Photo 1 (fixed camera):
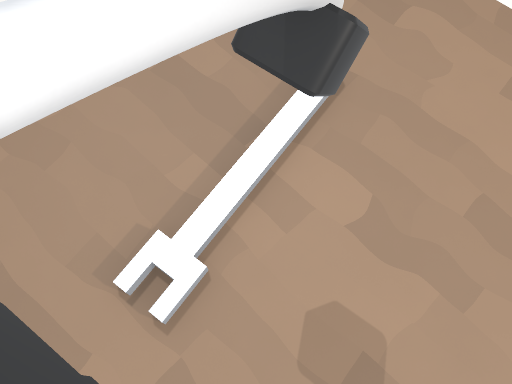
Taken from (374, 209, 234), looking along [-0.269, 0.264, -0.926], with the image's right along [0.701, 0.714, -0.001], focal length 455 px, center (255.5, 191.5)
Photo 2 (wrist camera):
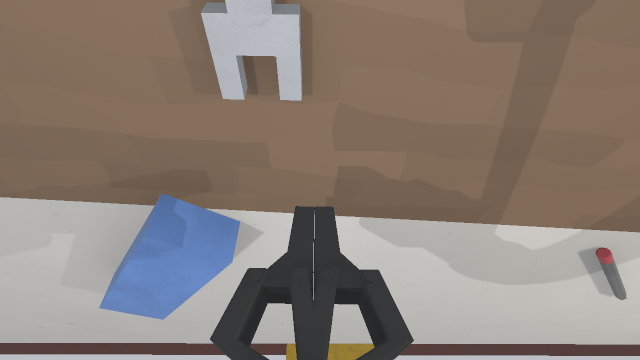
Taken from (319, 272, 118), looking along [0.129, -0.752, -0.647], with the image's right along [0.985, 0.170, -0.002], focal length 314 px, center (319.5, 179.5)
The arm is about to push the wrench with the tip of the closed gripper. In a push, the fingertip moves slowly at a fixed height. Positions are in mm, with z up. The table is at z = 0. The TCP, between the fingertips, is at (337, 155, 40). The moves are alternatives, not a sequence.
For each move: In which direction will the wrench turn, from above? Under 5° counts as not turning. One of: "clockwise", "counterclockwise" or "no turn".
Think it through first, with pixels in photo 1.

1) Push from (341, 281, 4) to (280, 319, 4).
Center of mass: (238, 183)
Path: (310, 225) to (278, 112)
Looking along the push, its line passes 32 mm right of the center of mass.
Pushing on the right turns it counterclockwise.
Answer: counterclockwise

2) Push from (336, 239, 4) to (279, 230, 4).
Center of mass: (238, 183)
Path: (245, 275) to (159, 211)
Looking along the push, its line passes 38 mm left of the center of mass.
Pushing on the left turns it clockwise.
Answer: clockwise

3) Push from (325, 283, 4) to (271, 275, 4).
Center of mass: (238, 183)
Path: (291, 203) to (212, 149)
Looking along the push, its line passes 8 mm right of the center of mass.
Pushing on the right turns it counterclockwise.
Answer: counterclockwise

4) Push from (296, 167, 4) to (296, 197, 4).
Center of mass: (238, 183)
Path: (84, 320) to (132, 276)
Looking along the push, its line passes 1 mm left of the center of mass.
That leaves almost no lever to turn it.
Answer: no turn

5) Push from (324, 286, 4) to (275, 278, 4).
Center of mass: (238, 183)
Path: (293, 199) to (220, 150)
Looking along the push, its line passes 11 mm right of the center of mass.
Pushing on the right turns it counterclockwise.
Answer: counterclockwise
